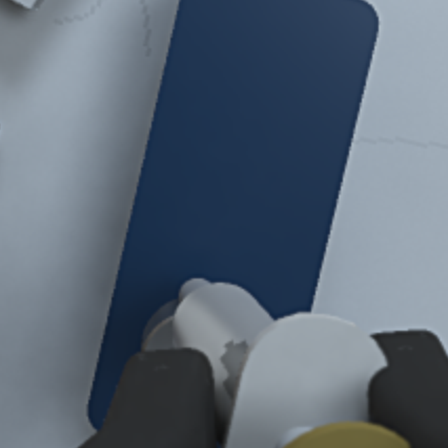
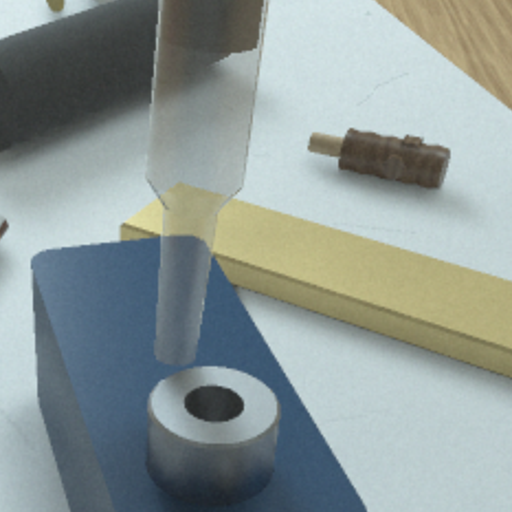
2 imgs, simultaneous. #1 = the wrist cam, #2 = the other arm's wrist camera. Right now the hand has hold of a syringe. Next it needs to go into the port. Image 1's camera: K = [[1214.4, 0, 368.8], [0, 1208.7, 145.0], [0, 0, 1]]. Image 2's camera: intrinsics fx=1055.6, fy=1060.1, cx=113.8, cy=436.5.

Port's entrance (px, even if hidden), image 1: (195, 365)
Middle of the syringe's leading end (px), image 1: (197, 296)
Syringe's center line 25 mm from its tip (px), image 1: (223, 335)
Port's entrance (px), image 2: (214, 403)
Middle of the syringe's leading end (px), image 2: (174, 355)
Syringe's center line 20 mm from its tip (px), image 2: (193, 187)
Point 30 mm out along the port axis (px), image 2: (235, 141)
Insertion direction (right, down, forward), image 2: [-0.01, 0.77, 0.64]
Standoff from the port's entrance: 0.4 mm
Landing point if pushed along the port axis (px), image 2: (174, 358)
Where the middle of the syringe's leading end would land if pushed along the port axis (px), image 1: (197, 295)
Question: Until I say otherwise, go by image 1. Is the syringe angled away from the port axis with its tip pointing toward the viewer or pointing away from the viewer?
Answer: Away
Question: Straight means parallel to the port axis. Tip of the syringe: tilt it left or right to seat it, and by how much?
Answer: Right by 6°
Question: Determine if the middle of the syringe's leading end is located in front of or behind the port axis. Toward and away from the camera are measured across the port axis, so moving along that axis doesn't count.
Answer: In front
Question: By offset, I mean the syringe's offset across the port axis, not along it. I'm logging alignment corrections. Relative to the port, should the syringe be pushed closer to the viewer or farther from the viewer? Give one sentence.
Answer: It should be pushed farther from the viewer.
